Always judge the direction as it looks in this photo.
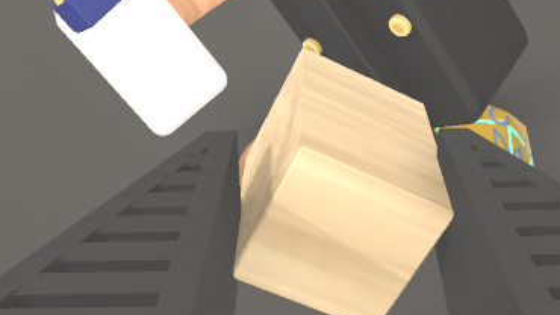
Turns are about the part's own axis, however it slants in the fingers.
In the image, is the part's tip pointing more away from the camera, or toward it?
Away
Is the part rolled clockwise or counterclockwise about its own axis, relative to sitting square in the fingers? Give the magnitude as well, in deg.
Clockwise, 27°
